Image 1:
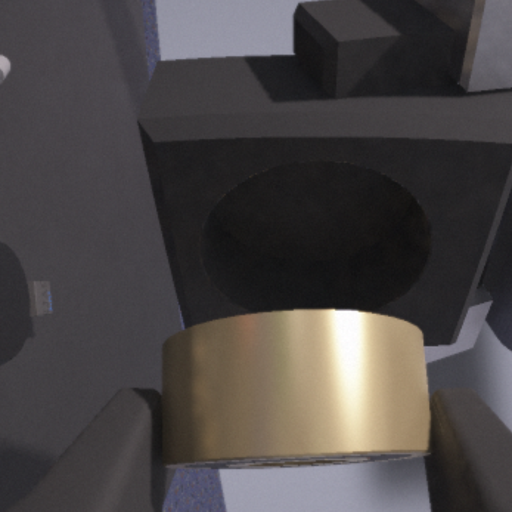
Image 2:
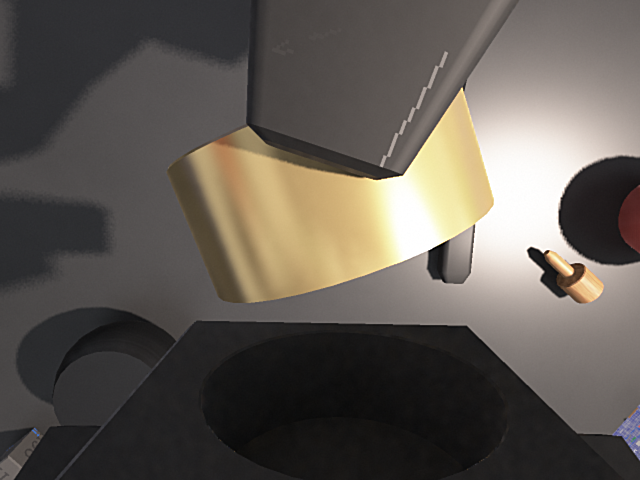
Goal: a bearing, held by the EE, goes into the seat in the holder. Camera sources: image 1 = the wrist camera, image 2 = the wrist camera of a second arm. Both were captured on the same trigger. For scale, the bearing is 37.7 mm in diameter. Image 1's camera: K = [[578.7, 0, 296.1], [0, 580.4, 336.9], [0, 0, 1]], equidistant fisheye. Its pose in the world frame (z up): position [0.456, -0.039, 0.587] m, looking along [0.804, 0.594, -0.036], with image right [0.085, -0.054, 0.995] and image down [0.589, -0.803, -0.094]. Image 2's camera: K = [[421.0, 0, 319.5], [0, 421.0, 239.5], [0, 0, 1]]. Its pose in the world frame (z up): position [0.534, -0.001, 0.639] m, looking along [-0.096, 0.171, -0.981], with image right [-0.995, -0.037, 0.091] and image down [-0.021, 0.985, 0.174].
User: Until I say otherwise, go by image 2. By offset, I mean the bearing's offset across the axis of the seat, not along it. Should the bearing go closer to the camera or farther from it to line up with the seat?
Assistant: Closer

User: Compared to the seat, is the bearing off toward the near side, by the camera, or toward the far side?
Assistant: Toward the far side, 4.2 mm.

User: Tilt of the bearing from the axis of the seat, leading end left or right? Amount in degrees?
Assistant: 21° right

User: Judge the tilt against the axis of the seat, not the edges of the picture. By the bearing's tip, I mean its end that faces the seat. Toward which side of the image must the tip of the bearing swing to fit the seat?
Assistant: Left

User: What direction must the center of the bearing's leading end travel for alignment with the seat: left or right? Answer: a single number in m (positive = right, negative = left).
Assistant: 0.0007

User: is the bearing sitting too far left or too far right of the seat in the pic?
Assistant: too far left

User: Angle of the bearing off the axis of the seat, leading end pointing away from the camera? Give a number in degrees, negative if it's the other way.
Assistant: 4
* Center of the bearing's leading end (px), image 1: [292, 349]
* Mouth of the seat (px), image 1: [316, 255]
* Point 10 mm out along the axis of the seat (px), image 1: [319, 302]
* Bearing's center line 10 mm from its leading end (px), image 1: [296, 417]
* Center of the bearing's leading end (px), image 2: [349, 240]
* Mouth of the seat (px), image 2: [350, 381]
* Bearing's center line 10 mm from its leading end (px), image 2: [325, 170]
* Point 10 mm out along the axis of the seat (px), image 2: [352, 308]
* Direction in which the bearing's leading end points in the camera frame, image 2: [0.34, 0.93, 0.16]
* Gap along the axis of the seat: 0.0183 m
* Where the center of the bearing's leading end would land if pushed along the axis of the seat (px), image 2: [345, 367]
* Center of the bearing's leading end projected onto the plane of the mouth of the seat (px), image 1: [290, 256]

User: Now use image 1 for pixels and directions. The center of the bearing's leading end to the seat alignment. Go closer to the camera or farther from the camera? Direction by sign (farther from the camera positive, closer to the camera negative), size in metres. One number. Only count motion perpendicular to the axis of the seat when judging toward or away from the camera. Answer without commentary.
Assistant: -0.0002
